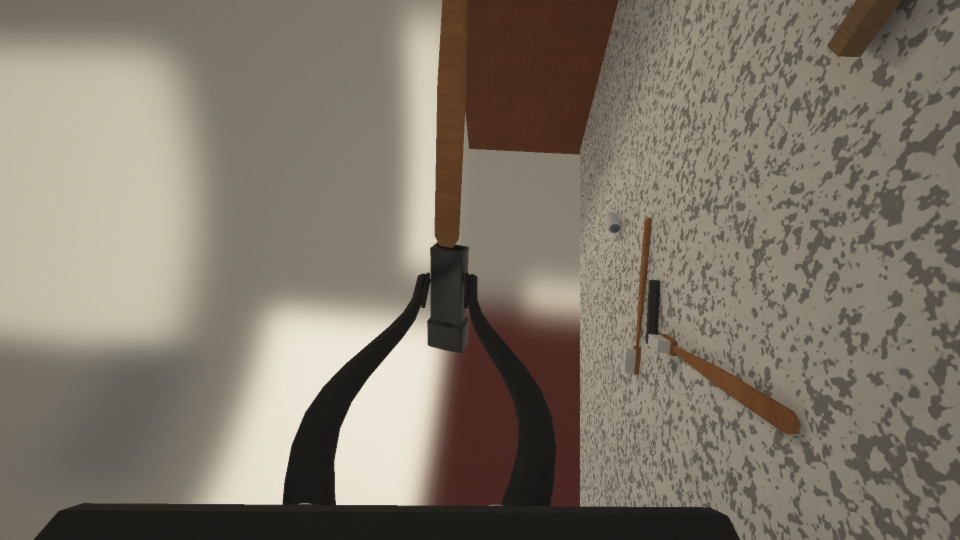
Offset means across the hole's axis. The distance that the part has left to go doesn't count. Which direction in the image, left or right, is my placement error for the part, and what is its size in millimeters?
Left, 1.5 mm
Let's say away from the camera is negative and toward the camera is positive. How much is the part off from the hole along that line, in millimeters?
+3.4 mm
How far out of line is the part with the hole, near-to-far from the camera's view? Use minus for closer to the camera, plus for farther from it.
-3.4 mm
